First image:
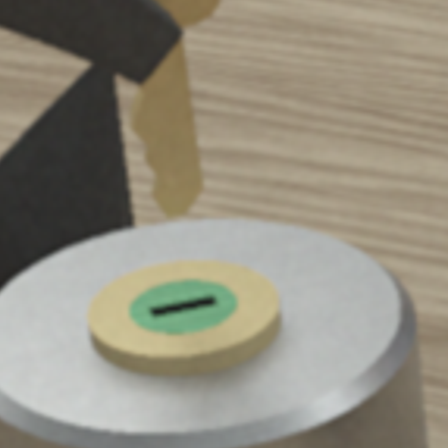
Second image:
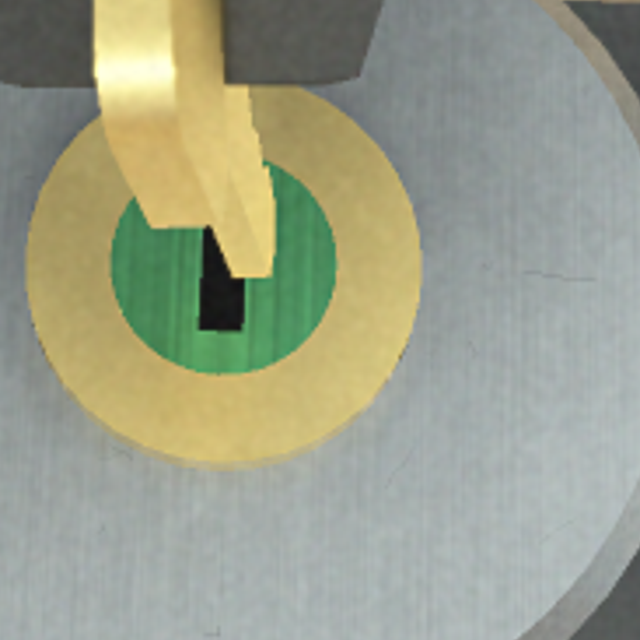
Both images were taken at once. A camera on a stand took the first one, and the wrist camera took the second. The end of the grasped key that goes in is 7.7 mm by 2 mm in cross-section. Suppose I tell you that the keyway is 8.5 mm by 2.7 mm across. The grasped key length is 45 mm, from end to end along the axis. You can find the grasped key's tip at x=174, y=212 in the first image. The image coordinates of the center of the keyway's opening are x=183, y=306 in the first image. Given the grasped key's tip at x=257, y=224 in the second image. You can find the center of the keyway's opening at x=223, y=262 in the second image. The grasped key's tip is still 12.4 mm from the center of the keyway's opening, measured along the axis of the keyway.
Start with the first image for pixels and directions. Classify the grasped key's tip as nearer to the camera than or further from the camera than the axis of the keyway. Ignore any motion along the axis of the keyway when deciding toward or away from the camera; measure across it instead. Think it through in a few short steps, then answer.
The first image: leading end at x=174, y=212, keyway at x=183, y=306
The second image: leading end at x=257, y=224, keyway at x=223, y=262
Let g be the gap along the axis, d the offset away from the first image's camera, and s the offset to the right in the first image
s ≈ 0.5 mm
In the first image it looks 11.7 mm out along the axis: 0.87 g + 0.49 d = 11.7
In the second image it looks 1.8 mm across the axis (right is positive): 0.98 d - 0.18 s = 1.8
Solving: g = 12.4 mm, d = 1.9 mm
So: further
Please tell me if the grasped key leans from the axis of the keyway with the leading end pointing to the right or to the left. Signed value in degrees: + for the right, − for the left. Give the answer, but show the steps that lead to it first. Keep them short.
Leading end at x=174, y=212
10 mm back along its center line: x=164, y=145
If it were straight, that would be at x=165, y=140
The difference has a component of 1.0 px to the left
At about 8.31 px/mm, that's 1.0 / 8.31 = 0.1 mm
Its rear end leans asin(0.1 / 10) = 1° that way, so its leading end points to the right
So: 1
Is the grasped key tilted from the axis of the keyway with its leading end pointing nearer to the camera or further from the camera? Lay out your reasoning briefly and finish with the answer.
Leading end at x=174, y=212
10 mm back along its center line: x=164, y=145
If it were straight, that would be at x=165, y=140
The difference has a component of 5.2 px nearer to the camera
At about 3.79 px/mm, that's 5.2 / 3.79 = 1.4 mm
Its rear end leans asin(1.4 / 10) = 8° that way, so its leading end points further from the camera
So: further
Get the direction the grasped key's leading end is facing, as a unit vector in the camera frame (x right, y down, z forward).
[-0.01, 0.72, 0.69]
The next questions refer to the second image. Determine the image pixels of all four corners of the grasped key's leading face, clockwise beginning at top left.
x=239, y=205, x=274, y=204, x=275, y=244, x=239, y=245
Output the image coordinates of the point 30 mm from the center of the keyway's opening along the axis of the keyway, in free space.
x=229, y=118
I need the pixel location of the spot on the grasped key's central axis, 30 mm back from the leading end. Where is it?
x=184, y=31
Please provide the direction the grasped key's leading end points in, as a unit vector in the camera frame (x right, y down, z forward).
[0.13, 0.37, 0.92]
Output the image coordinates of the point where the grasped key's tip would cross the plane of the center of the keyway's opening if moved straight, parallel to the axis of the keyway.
x=252, y=276
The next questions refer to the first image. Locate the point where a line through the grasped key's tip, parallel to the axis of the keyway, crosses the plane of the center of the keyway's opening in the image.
x=186, y=299
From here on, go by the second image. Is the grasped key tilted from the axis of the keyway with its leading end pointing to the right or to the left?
right
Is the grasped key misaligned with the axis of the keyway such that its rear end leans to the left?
yes
